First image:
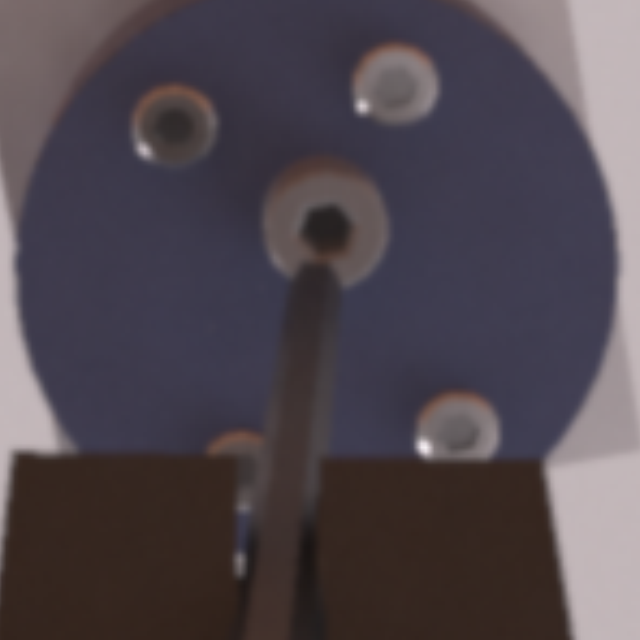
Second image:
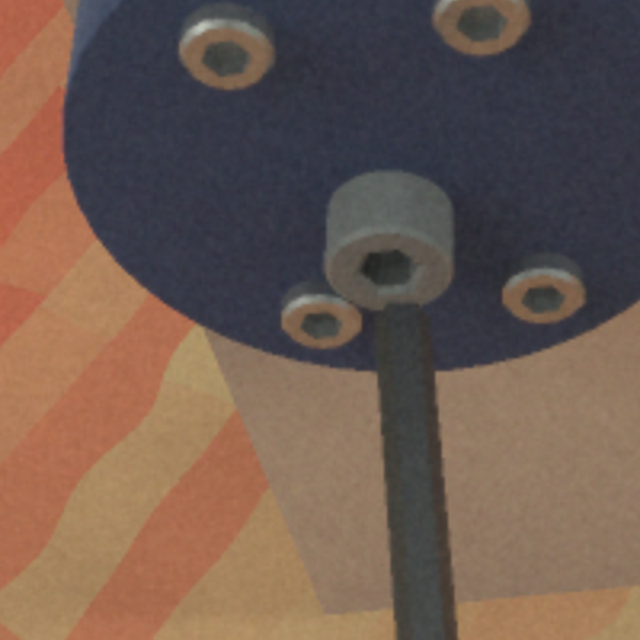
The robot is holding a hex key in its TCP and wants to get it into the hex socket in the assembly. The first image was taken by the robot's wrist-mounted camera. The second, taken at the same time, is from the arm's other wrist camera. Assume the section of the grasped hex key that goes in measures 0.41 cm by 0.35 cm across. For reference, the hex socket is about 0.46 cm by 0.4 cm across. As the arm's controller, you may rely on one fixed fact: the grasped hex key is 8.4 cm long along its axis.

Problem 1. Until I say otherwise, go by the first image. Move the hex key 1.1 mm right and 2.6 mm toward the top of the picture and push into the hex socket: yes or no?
No. Tilt the hex key's back end 4 deg right, pivoting on its tip. Roll it 12 deg counterclockwise, as seen from its back end. Then make that move, and slide it straight in.
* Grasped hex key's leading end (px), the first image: [315, 282]
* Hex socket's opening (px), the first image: [326, 230]
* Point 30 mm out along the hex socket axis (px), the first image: [347, 335]
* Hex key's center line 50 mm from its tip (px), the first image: [285, 522]
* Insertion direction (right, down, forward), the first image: [-0.01, -0.17, 0.99]
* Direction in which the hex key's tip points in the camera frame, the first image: [0.07, -0.18, 0.98]
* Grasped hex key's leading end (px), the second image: [401, 316]
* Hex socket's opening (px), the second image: [388, 273]
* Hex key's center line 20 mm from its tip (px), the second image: [419, 541]
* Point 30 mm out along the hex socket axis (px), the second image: [380, 610]
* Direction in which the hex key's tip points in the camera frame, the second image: [-0.07, -0.81, 0.58]
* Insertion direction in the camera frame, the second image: [0.01, -0.82, 0.57]
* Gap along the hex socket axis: 6.3 mm
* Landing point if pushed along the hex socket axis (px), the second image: [402, 250]
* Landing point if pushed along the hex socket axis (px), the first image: [312, 262]
